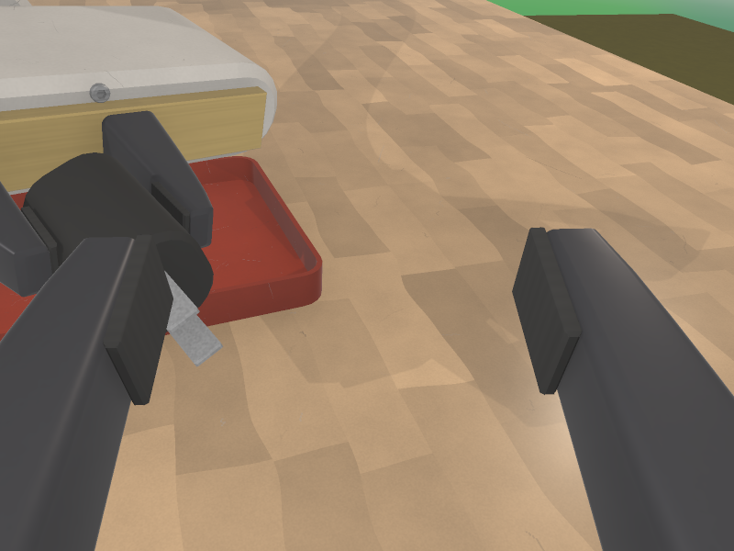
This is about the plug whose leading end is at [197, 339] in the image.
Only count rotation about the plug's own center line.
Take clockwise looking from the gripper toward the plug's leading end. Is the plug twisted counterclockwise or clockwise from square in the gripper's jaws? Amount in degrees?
26 degrees clockwise
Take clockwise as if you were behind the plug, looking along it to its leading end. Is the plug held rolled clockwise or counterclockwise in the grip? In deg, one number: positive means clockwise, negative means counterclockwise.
26
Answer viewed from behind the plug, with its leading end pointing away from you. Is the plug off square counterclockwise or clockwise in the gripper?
clockwise
